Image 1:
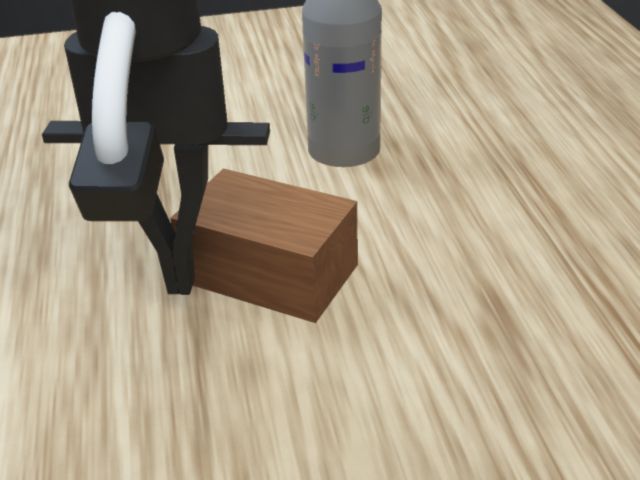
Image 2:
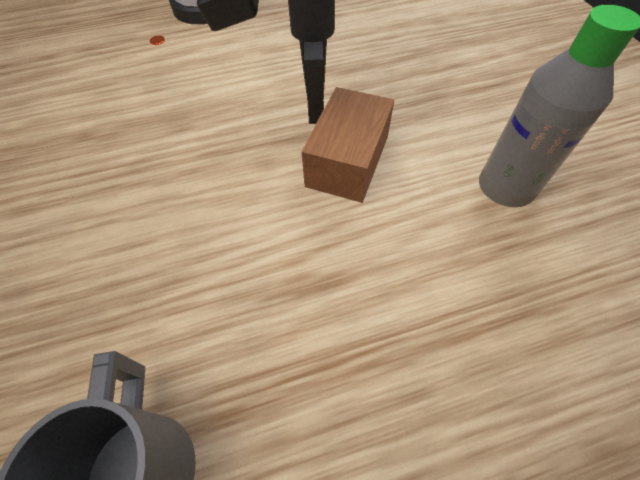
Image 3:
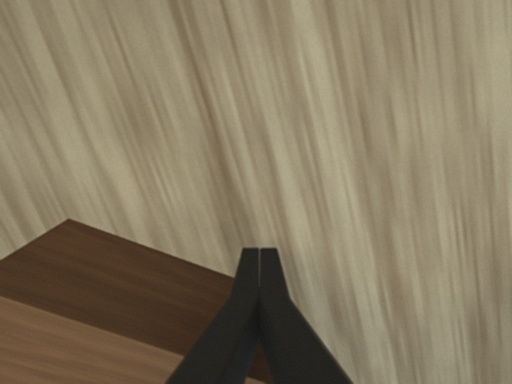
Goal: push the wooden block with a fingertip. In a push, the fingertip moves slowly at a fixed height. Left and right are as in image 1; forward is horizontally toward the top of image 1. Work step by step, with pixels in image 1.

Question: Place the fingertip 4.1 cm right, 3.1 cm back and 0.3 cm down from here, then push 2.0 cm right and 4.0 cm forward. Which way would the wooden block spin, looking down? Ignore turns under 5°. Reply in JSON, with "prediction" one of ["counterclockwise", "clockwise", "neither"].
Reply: Center of mass: [267, 242]
Path: [250, 324] to [288, 277]
Looking along the push, its line passes 1.9 cm right of the center of mass.
Pushing on the right turns it counterclockwise.
Answer: {"prediction": "counterclockwise"}
